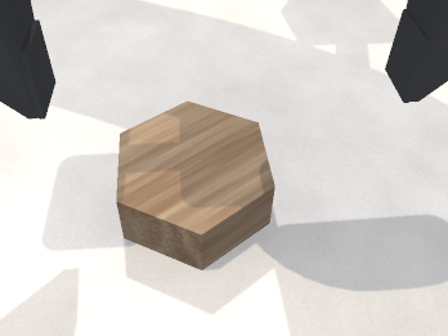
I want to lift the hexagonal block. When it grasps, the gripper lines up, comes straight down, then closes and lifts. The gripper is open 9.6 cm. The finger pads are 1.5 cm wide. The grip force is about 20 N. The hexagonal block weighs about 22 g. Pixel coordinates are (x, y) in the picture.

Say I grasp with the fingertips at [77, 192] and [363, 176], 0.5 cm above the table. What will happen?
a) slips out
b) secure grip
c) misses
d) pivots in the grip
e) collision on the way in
b
